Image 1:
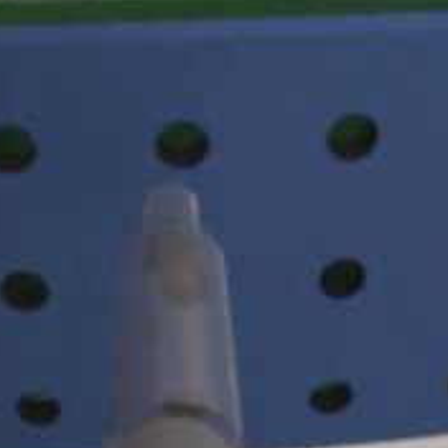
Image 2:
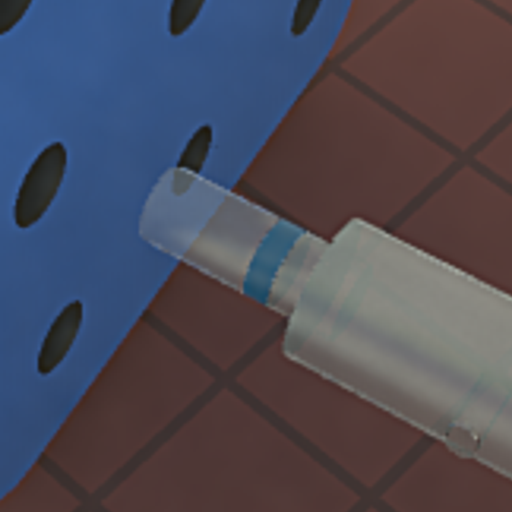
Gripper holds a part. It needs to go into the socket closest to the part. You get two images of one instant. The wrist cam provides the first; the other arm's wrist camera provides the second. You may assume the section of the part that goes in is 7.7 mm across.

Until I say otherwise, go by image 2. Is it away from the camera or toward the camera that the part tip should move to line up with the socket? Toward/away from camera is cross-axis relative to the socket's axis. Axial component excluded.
toward

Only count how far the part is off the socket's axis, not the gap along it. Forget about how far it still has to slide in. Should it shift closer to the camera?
Yes

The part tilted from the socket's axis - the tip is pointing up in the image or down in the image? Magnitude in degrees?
up, 2°

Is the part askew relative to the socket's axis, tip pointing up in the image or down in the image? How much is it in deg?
up, 2°

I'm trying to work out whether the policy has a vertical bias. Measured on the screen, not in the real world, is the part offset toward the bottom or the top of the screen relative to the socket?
Top

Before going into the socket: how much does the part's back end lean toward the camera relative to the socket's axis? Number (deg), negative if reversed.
-1
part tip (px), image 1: (171, 205)
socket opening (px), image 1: (182, 145)
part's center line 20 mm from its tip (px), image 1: (172, 277)
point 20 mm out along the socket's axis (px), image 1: (189, 208)
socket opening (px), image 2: (40, 185)
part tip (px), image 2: (160, 202)
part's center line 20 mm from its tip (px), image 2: (348, 301)
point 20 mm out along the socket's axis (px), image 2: (228, 277)
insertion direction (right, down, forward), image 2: [-0.84, -0.43, 0.34]
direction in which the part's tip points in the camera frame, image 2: [-0.83, -0.46, 0.32]
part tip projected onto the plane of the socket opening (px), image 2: (73, 160)
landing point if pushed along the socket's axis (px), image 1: (168, 175)
